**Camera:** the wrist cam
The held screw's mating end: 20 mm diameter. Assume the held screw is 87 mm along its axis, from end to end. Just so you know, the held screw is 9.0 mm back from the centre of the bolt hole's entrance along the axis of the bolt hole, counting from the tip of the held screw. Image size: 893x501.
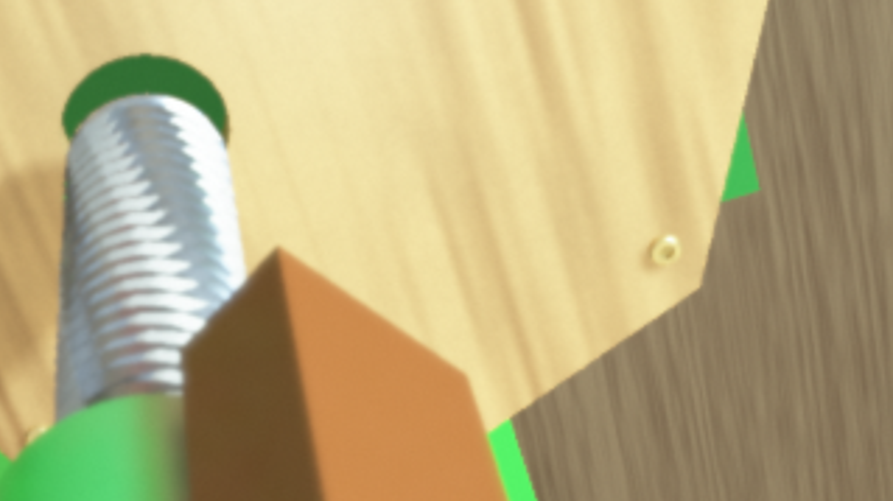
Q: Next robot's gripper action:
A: It's lined up and straight, so push it straight in.
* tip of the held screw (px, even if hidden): [145, 164]
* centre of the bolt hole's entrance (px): [144, 131]
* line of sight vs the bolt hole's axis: 27°
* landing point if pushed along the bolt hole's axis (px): [143, 130]
